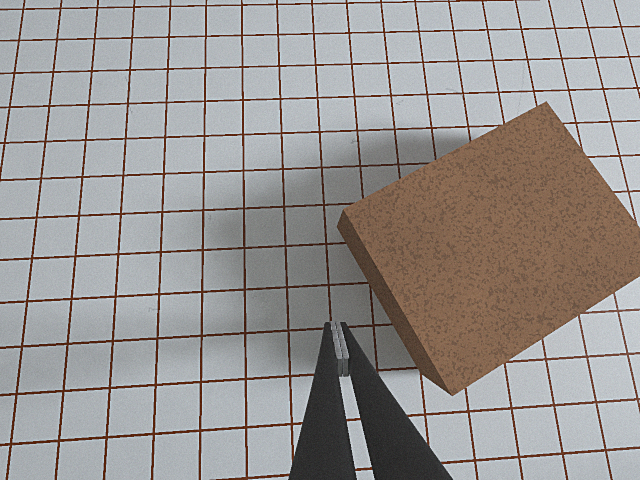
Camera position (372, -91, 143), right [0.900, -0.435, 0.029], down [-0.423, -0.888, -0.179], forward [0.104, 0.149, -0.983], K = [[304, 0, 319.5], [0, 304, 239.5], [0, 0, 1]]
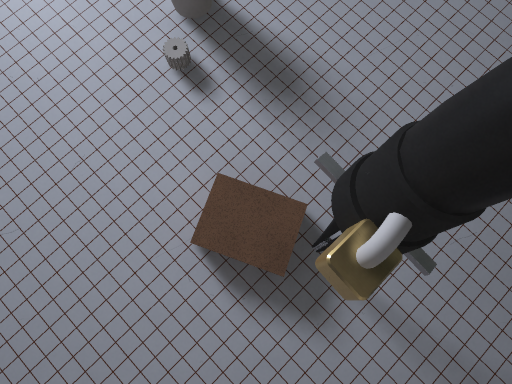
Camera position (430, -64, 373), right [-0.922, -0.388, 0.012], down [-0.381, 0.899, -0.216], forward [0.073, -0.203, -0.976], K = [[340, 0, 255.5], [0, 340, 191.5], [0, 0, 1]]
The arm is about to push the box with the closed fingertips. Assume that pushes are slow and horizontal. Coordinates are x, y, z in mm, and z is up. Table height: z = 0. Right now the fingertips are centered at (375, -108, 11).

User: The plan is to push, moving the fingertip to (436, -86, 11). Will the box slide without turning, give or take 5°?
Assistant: No

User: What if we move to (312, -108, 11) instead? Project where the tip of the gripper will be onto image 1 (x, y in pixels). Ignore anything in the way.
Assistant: (193, 399)

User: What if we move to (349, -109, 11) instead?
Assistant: (279, 358)
